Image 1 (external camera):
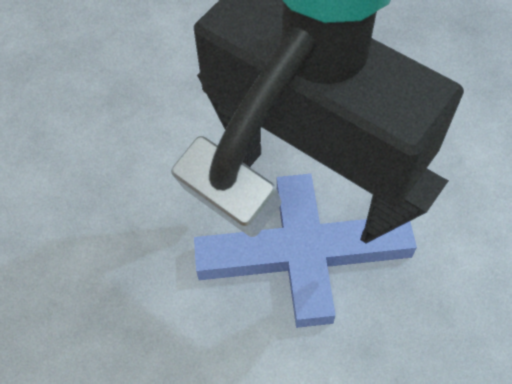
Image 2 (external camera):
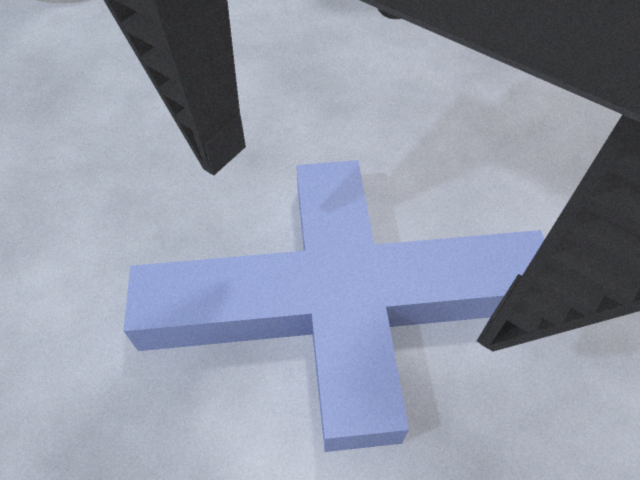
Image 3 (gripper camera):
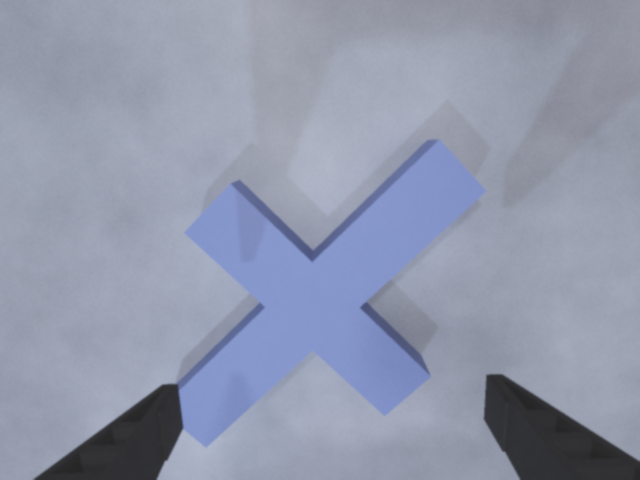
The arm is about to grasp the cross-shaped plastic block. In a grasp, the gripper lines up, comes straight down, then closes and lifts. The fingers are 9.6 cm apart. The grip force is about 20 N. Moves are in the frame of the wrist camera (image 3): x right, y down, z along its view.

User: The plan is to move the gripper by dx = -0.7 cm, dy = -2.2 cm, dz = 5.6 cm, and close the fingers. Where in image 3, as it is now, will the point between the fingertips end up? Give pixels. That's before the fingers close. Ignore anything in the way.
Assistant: (313, 304)

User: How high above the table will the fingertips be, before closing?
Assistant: 1.1 cm

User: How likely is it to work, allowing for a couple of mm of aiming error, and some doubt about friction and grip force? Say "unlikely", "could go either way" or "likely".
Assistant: likely

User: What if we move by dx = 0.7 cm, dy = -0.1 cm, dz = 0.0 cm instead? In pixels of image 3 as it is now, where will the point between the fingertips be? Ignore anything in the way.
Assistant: (353, 398)

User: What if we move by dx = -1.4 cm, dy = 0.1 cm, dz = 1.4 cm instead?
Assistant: (291, 387)

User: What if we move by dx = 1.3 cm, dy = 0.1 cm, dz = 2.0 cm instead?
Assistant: (367, 382)

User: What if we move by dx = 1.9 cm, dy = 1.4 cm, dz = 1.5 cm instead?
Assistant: (385, 425)
